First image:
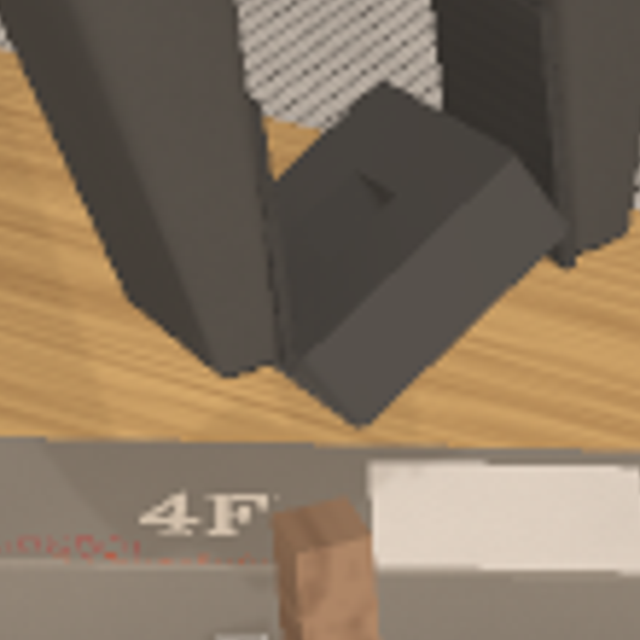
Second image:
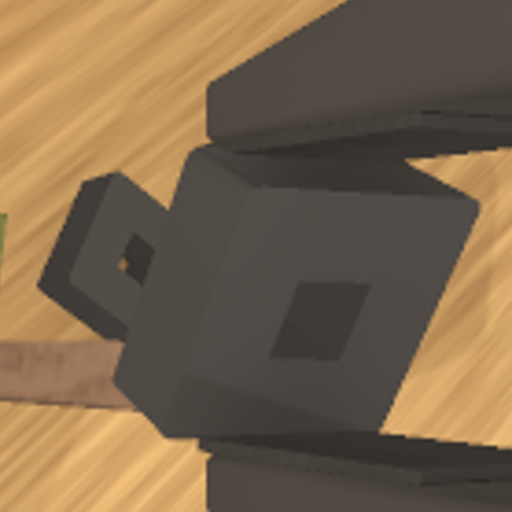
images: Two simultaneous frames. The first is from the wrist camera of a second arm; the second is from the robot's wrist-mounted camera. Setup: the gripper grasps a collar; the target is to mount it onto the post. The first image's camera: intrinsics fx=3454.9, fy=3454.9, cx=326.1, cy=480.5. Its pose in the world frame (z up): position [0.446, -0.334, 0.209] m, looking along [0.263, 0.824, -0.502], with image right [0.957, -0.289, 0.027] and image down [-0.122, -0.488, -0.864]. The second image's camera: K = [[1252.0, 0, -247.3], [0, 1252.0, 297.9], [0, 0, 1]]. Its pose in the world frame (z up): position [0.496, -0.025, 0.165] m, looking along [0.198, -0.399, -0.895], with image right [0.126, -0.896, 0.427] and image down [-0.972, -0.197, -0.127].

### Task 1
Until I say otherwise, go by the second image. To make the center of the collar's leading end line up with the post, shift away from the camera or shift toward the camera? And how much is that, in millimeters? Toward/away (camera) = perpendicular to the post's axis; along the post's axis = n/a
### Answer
Away, 1.8 mm
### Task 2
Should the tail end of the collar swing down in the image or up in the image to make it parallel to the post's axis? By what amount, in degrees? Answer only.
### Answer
Up, 29°
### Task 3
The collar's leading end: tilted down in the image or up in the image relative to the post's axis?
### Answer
Up
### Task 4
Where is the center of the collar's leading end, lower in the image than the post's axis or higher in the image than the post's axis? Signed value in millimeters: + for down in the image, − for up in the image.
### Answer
-9.4
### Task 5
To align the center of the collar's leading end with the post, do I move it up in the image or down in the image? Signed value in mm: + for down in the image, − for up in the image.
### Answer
9.4
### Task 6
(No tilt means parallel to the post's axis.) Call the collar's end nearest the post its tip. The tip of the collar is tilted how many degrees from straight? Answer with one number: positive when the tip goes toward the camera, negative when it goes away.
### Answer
-7°
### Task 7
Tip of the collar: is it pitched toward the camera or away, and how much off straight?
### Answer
Away, 7°
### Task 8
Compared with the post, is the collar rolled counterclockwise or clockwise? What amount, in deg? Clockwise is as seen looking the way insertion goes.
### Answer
Counterclockwise, 10°
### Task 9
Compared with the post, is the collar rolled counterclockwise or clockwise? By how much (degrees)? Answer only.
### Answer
Counterclockwise, 10°
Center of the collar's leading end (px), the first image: (401, 287)
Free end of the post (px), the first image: (321, 525)
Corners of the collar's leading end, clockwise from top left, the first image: (237, 341), (437, 150), (575, 229), (362, 435)
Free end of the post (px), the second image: (134, 377)
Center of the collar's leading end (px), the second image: (257, 274)
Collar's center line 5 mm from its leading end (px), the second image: (293, 301)
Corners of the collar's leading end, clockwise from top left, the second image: (187, 144), (410, 160), (316, 385), (107, 385)
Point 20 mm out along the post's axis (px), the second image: (296, 383)
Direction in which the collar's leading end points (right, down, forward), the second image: [-0.26, -0.47, 0.85]
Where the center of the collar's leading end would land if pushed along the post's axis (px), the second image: (118, 283)
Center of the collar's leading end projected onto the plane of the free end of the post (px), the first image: (413, 479)
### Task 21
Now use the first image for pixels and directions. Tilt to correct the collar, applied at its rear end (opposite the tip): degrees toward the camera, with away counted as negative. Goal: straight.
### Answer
-8°
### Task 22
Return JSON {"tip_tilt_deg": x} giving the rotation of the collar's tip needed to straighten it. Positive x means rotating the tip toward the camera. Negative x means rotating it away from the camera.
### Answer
{"tip_tilt_deg": 8}
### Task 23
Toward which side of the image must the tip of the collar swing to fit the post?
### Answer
Left
